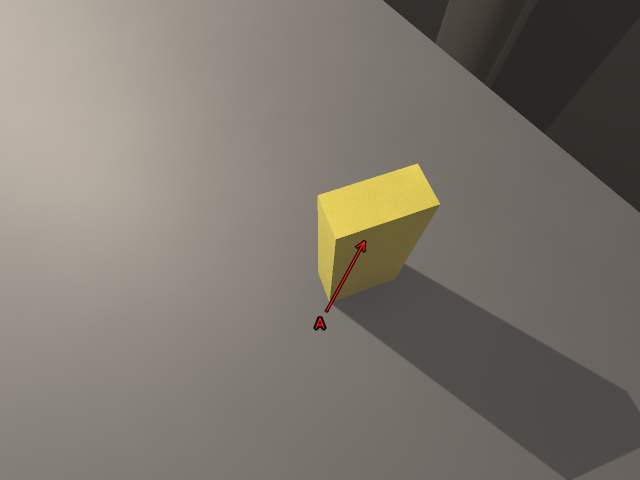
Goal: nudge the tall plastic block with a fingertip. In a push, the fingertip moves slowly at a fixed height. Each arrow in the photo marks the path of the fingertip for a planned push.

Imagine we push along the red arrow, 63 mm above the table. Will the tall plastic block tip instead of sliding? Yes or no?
Yes
